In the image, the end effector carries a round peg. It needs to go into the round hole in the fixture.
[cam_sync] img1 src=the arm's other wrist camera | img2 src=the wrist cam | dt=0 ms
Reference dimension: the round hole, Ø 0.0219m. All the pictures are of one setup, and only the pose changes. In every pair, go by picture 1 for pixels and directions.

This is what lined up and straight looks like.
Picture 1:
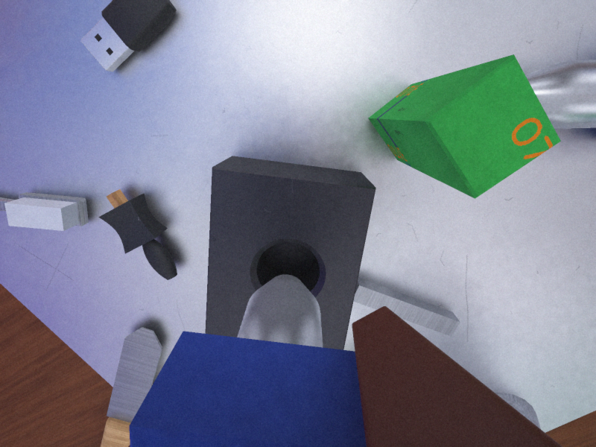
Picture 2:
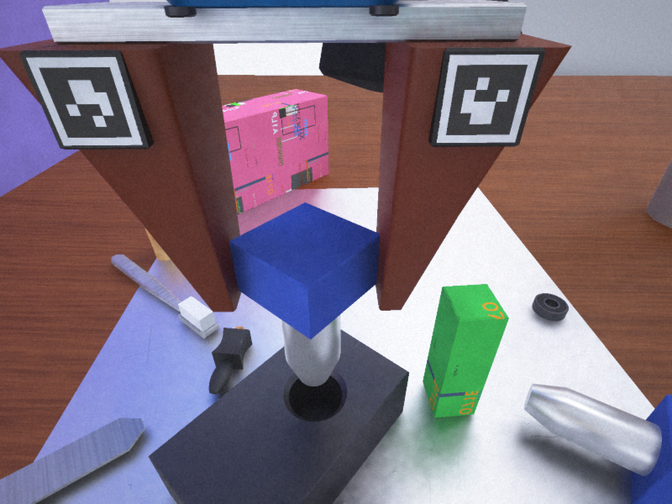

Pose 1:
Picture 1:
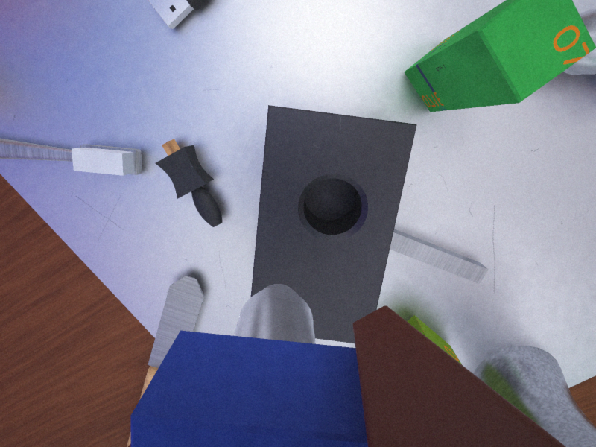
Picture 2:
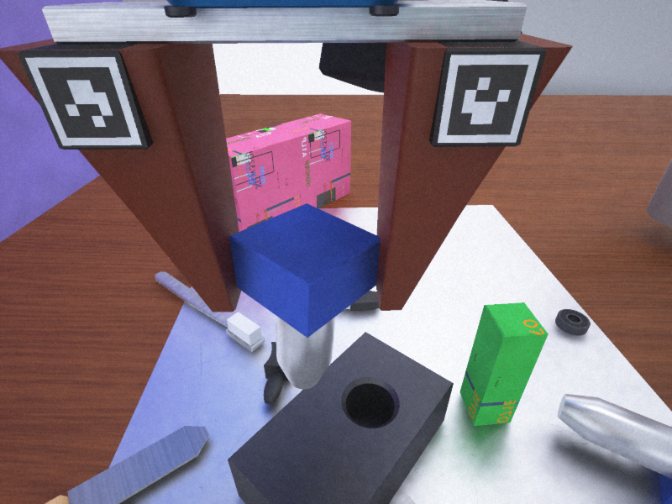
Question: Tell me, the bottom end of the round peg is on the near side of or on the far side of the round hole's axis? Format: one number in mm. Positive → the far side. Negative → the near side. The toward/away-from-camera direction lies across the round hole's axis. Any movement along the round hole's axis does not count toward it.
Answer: 23.0
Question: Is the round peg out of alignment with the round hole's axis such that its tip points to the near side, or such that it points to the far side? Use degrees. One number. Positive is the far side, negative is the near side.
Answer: 2.3
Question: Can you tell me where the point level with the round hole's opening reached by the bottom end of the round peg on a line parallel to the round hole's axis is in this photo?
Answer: (285, 264)
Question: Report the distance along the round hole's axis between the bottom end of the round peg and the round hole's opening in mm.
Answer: 28.5 mm

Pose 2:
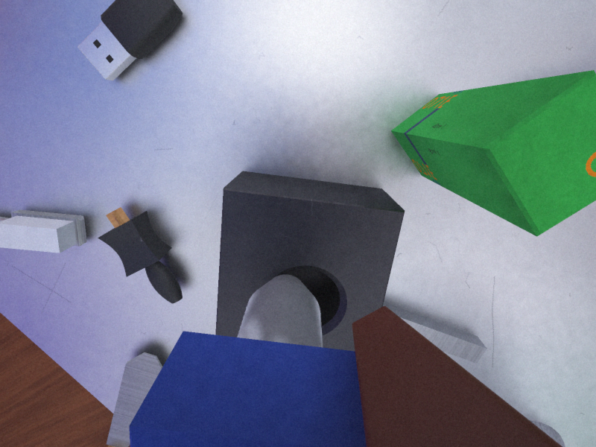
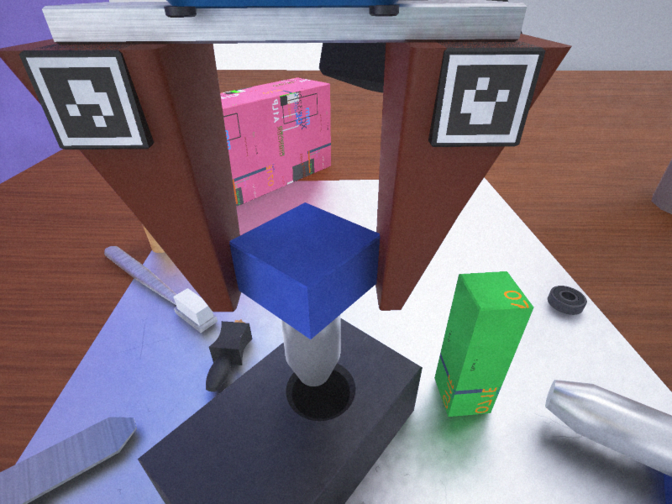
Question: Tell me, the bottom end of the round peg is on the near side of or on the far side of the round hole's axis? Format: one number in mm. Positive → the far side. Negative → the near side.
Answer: -3.7
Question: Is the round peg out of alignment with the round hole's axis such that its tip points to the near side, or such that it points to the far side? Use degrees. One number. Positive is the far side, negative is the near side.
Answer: 0.0
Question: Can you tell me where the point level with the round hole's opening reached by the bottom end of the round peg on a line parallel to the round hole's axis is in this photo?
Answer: (285, 291)
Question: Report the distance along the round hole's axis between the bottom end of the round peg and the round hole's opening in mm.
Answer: 0.2 mm

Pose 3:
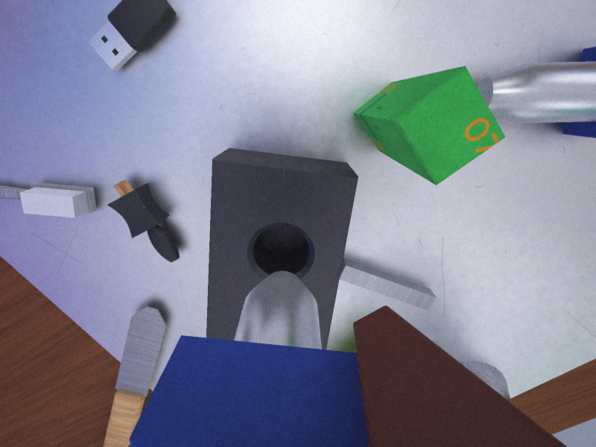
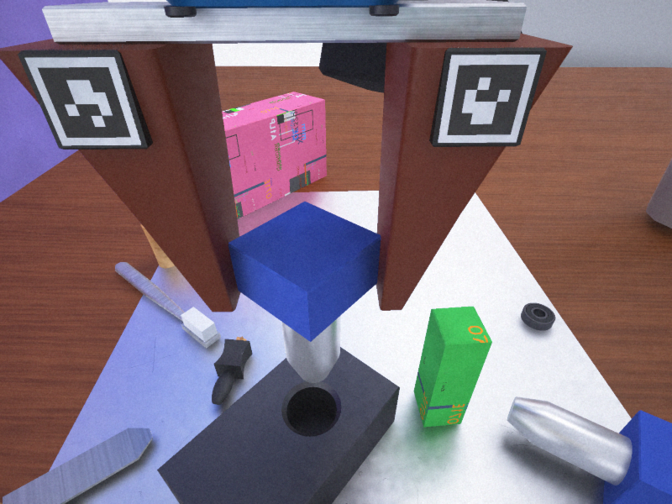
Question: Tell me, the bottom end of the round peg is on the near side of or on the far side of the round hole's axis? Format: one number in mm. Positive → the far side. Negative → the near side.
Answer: -1.4
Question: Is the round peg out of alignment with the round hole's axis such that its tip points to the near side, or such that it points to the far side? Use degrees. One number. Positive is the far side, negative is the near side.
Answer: 0.0
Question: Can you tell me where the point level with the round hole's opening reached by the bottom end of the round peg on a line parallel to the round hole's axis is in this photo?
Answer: (285, 251)
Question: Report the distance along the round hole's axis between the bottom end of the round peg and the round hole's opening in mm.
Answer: 26.8 mm
